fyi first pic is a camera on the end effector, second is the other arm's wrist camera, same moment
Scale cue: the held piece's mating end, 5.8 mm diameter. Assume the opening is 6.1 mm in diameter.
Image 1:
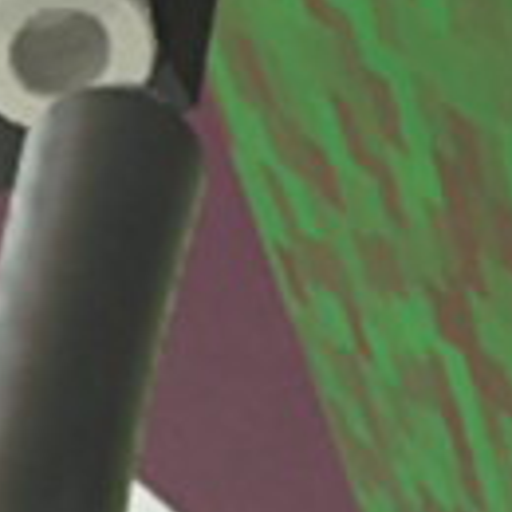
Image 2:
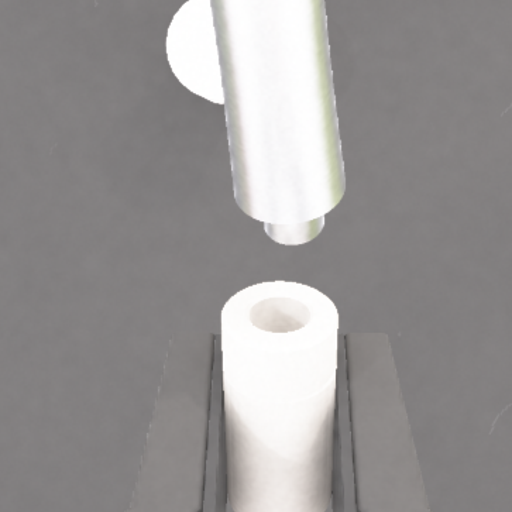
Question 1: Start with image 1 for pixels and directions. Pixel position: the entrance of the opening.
[62, 54]

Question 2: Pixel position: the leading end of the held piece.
[125, 121]

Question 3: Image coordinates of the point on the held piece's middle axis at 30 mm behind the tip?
[44, 438]

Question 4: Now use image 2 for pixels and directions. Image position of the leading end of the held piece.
[294, 225]

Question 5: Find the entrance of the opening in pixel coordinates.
[279, 312]

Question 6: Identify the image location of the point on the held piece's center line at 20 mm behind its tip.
[272, 45]

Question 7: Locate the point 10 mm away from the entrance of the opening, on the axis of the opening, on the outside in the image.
[279, 223]

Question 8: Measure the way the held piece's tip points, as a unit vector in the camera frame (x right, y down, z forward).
[0.10, 0.79, 0.60]

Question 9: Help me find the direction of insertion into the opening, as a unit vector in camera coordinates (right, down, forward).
[0.00, 0.90, 0.44]

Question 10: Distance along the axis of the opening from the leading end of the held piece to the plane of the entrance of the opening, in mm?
8.2 mm

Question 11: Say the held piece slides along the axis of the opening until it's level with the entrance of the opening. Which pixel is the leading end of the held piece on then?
[293, 295]

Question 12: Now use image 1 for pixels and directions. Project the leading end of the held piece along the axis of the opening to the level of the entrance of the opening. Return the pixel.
[113, 51]

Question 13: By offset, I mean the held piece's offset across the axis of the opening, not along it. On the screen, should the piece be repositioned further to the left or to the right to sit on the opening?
It should be repositioned further to the left.

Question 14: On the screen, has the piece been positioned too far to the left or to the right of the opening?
It has been positioned too far to the right.

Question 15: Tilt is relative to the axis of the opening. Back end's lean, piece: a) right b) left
b

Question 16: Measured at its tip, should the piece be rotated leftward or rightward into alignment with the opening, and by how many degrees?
Leftward, 13°

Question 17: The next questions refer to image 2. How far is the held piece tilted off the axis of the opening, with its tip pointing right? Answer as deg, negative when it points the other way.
6
